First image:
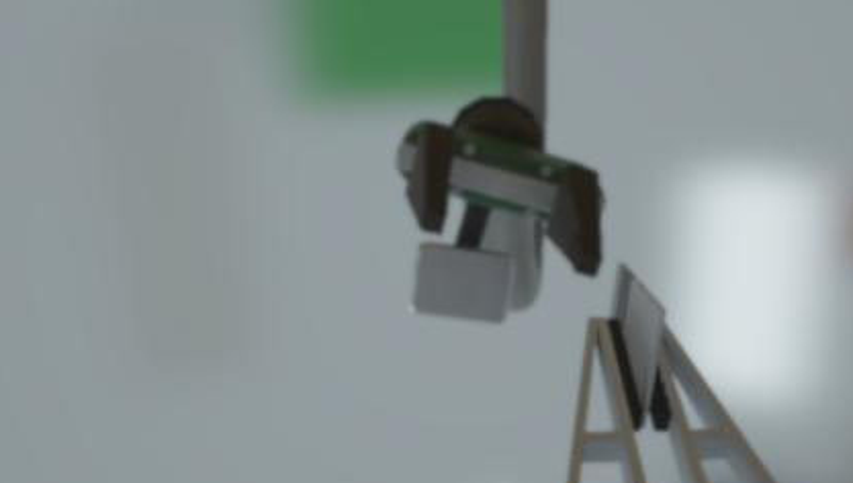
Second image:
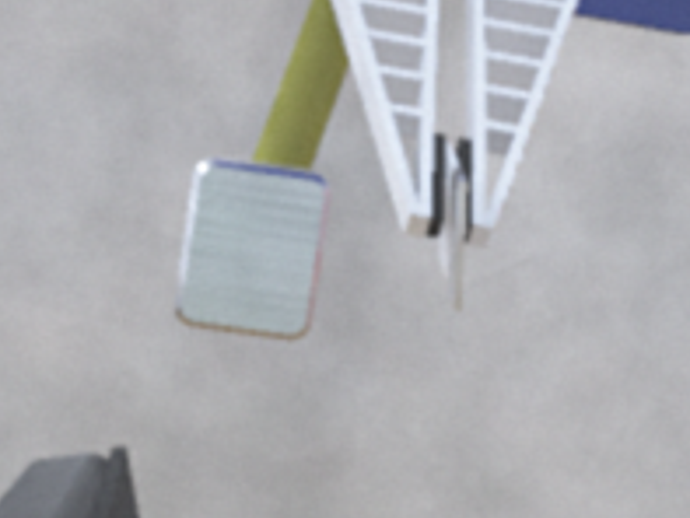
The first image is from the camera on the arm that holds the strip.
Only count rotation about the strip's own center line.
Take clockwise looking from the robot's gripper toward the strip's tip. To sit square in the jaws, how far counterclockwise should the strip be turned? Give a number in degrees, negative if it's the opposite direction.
8.7

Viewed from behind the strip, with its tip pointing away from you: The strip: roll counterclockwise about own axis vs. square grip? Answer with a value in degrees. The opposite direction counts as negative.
-8.7
